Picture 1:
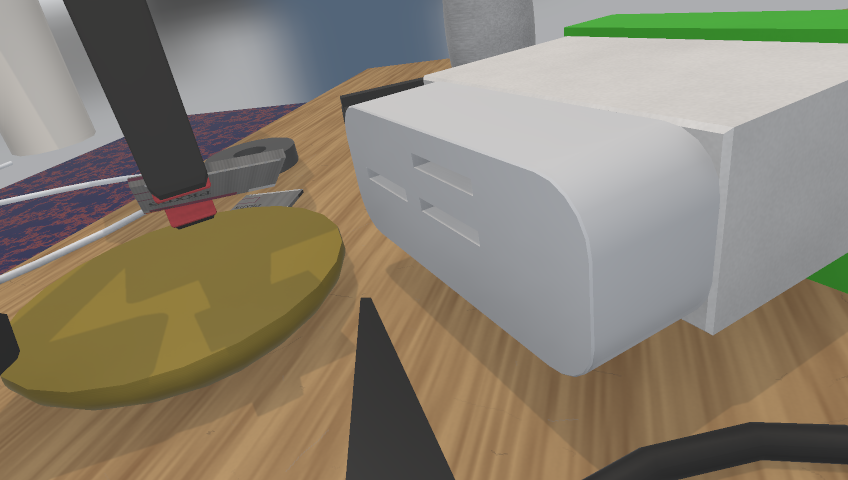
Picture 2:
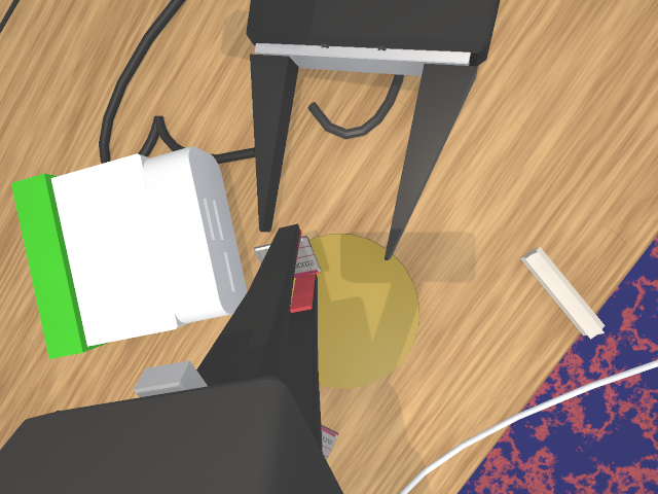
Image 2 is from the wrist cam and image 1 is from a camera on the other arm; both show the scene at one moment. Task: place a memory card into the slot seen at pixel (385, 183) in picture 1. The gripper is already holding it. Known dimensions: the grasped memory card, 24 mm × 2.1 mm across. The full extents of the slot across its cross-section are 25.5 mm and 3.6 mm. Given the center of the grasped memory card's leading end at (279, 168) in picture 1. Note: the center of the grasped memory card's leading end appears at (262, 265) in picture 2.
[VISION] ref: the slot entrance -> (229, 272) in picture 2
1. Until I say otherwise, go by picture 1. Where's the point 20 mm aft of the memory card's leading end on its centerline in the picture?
(193, 186)
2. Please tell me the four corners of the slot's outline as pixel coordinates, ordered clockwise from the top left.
(366, 167), (405, 189), (407, 202), (369, 178)
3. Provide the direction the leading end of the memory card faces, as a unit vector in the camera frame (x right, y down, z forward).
[0.88, -0.25, 0.40]
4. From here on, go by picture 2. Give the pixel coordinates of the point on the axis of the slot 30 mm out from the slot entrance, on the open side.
(274, 262)
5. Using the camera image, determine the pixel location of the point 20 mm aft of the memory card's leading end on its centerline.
(294, 258)
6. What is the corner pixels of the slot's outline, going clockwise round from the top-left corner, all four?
(223, 252), (226, 251), (234, 291), (232, 292)
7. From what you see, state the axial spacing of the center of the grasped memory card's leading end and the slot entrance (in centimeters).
2.64
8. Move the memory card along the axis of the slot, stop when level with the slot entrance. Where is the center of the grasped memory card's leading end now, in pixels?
(219, 274)
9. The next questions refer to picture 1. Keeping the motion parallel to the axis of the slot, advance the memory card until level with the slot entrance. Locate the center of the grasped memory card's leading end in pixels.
(375, 138)
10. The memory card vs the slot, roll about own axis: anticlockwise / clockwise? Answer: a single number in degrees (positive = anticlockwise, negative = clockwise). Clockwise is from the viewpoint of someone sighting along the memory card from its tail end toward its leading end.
30.8
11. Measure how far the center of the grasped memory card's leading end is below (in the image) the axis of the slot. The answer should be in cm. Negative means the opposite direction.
-1.21
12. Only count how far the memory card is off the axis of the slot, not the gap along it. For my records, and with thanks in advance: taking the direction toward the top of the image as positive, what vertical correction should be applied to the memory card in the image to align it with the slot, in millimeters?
-12.1 mm
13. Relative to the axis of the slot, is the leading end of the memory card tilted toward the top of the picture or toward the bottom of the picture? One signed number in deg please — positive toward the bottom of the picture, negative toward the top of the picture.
5.7
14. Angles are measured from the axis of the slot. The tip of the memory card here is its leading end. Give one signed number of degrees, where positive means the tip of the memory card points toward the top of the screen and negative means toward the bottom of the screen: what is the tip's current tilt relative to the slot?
-5.7
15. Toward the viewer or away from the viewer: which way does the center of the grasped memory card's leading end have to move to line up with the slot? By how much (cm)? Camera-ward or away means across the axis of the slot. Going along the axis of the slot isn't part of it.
0.40 cm away
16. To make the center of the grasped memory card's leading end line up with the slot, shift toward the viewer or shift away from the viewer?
away
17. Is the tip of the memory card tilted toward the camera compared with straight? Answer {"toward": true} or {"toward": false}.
{"toward": false}
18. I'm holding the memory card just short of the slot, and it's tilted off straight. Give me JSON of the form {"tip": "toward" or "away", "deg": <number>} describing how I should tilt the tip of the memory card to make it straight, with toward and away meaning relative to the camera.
{"tip": "toward", "deg": 1.6}
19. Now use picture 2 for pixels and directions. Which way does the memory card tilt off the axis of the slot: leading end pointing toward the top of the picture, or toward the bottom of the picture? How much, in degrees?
0.4° up
